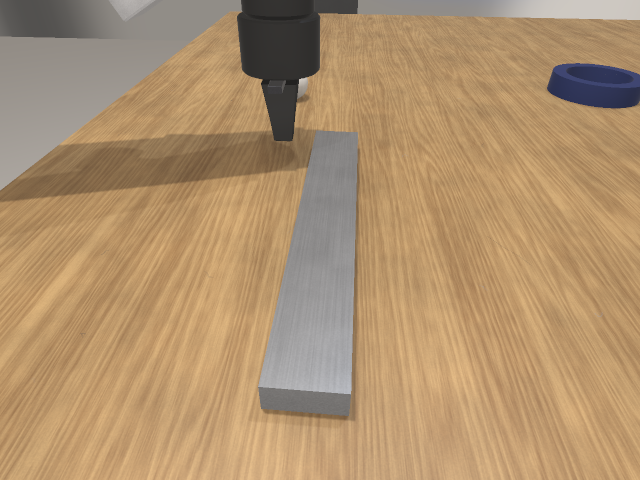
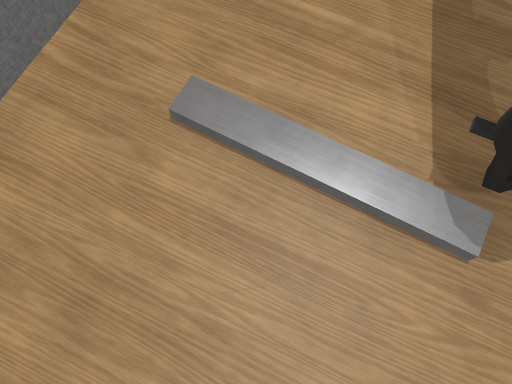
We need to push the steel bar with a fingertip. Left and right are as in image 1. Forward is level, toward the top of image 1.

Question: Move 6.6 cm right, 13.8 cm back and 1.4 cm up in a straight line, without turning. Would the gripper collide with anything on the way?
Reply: Yes
